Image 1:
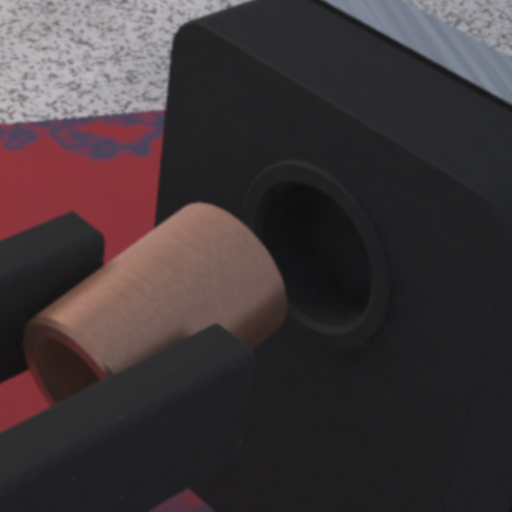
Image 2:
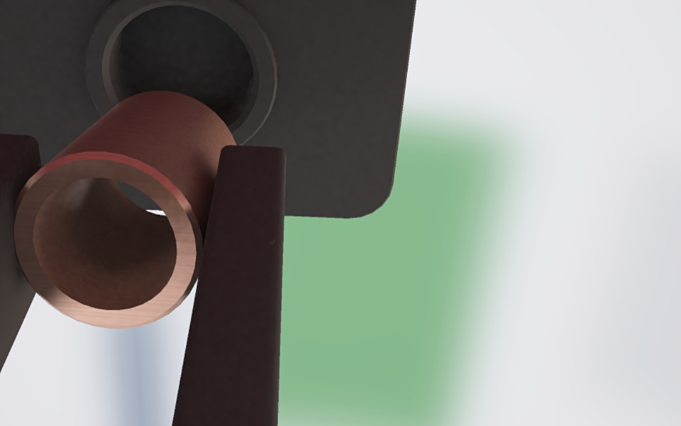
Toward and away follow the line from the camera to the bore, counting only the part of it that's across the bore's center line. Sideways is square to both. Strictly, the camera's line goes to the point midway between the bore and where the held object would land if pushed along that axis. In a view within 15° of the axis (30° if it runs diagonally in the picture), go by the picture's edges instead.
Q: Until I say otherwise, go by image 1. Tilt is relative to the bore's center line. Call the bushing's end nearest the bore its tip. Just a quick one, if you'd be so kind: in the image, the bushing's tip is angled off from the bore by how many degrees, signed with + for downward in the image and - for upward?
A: -10°
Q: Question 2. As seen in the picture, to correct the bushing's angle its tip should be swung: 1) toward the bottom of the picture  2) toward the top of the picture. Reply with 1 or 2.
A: 1
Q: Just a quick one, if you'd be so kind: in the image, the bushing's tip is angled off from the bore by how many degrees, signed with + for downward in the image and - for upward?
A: -10°
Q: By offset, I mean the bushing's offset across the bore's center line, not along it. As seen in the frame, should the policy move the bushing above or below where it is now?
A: Below
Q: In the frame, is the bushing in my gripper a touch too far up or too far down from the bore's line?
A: up
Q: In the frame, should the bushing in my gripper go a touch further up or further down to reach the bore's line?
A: down
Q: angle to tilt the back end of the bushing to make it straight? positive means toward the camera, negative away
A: +5°
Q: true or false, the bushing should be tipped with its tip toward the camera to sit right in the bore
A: false
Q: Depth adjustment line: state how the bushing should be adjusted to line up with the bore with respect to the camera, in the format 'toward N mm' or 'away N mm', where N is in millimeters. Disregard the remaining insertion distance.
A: away 4.5 mm
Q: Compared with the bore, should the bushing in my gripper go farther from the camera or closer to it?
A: It should go farther from the camera.
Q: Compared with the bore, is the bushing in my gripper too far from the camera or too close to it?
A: It's too close to the camera.
